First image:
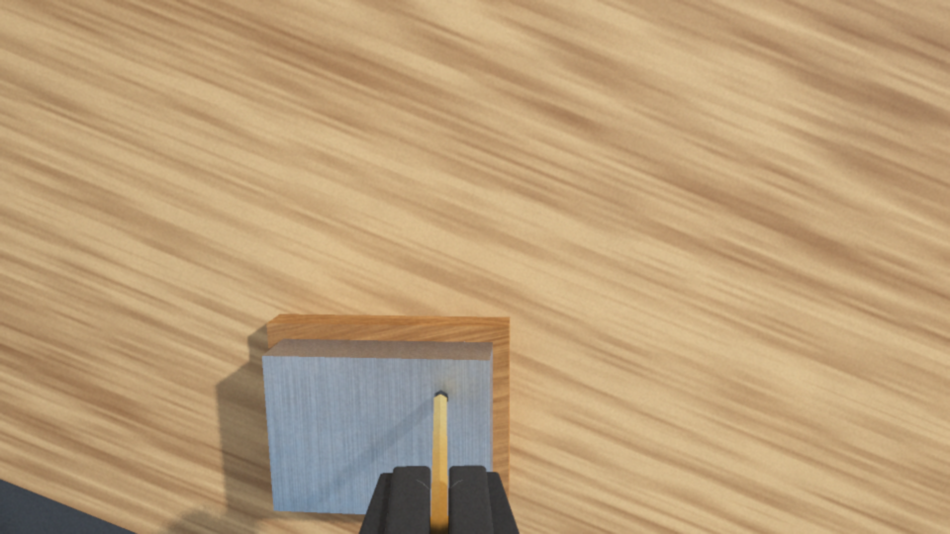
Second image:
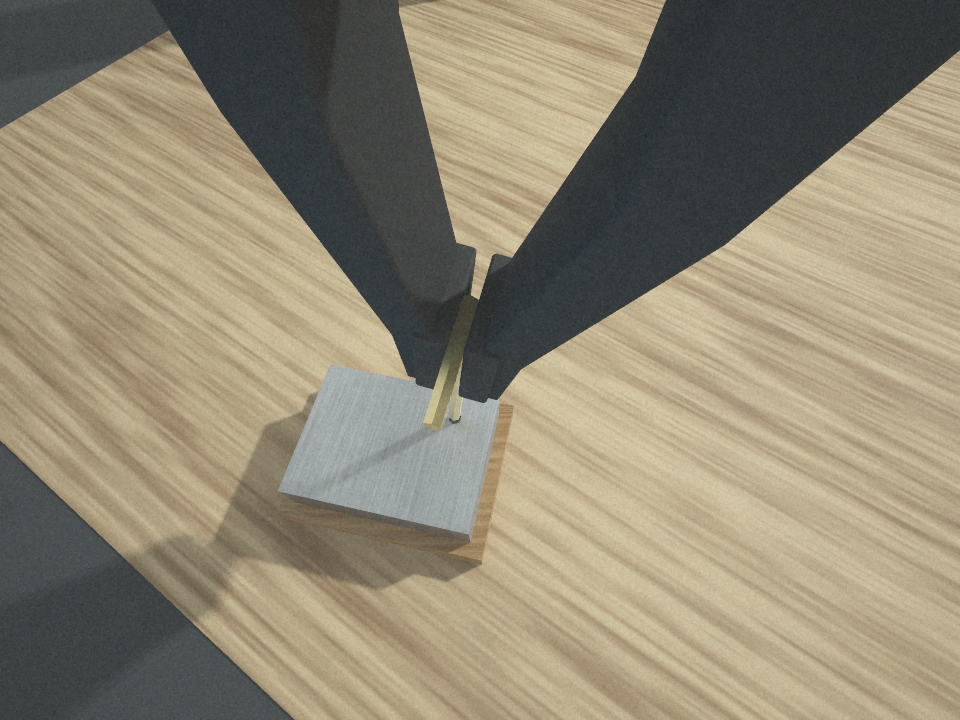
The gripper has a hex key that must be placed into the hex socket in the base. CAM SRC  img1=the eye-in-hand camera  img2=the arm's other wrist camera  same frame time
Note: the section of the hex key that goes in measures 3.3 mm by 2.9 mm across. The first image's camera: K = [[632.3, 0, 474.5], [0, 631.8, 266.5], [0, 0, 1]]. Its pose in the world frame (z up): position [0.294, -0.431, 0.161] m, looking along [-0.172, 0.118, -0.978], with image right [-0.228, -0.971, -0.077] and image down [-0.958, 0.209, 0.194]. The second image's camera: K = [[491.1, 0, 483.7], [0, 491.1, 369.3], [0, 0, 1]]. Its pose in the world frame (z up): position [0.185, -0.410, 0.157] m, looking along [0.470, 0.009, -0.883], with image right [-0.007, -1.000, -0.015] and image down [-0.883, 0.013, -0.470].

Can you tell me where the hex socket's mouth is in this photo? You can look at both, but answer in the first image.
[441, 397]

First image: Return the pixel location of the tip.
[440, 400]

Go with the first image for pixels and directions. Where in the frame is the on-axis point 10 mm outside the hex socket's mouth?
[435, 415]

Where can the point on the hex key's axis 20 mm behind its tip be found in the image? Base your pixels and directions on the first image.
[439, 446]

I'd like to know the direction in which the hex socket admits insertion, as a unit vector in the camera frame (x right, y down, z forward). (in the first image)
[0.08, -0.19, 0.98]

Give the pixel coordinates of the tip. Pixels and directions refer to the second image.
[454, 415]

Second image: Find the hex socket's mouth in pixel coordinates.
[454, 418]

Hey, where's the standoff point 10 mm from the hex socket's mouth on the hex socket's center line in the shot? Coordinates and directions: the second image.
[452, 404]

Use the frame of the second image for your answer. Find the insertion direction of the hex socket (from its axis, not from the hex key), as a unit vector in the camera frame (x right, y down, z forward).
[0.01, 0.47, 0.88]

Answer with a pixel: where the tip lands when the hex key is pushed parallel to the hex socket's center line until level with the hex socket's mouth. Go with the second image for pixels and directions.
[455, 418]

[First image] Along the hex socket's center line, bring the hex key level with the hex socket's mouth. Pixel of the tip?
[441, 397]

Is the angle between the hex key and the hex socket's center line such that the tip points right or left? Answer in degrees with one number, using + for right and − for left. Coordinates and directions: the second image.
-5

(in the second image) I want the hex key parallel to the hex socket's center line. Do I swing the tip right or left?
right

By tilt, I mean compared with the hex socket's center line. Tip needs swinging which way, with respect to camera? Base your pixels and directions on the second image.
Toward the camera.
